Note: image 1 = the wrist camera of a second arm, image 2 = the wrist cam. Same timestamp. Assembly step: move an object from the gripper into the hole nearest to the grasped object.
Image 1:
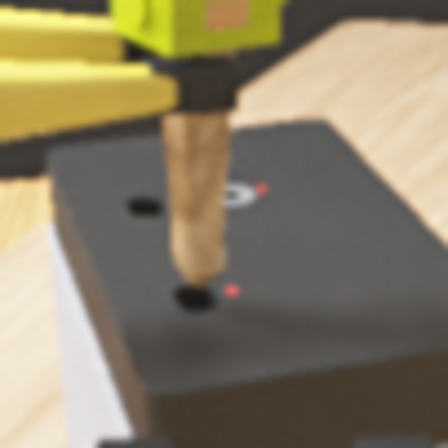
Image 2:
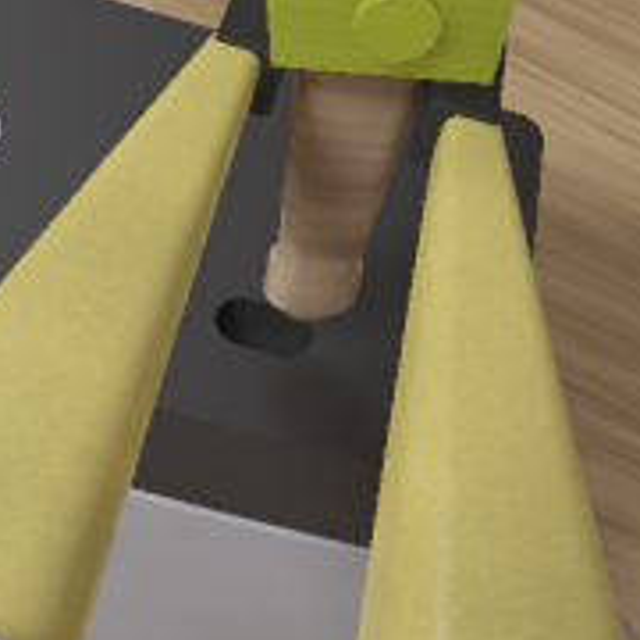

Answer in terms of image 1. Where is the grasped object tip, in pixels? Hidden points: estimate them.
x=198, y=281
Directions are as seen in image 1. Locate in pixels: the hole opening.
x=196, y=297
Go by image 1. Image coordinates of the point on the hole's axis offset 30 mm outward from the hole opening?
x=188, y=147
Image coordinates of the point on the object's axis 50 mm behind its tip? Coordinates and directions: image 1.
x=194, y=13
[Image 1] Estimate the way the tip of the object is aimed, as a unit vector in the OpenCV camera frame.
[-0.01, 0.93, 0.36]
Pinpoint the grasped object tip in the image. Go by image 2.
x=305, y=310
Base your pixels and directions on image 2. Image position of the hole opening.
x=264, y=326
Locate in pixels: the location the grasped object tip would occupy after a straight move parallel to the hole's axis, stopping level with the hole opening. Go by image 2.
x=298, y=337
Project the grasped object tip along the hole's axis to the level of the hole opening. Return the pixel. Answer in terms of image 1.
x=200, y=308
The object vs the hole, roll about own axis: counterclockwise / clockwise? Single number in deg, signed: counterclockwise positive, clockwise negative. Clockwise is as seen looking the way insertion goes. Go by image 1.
15
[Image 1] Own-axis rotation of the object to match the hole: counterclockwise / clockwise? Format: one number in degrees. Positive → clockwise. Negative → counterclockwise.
15
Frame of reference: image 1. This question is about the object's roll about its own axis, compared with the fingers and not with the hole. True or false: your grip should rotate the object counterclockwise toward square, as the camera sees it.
False
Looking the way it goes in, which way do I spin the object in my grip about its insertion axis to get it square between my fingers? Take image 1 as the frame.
Clockwise
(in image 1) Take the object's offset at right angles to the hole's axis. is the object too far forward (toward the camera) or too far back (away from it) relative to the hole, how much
too far forward, 4.5 mm
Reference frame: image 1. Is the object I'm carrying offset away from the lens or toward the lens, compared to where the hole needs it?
It's offset toward the lens.
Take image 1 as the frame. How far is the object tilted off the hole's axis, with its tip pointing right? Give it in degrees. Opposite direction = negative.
-2
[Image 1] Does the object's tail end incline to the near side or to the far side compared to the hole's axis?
far side
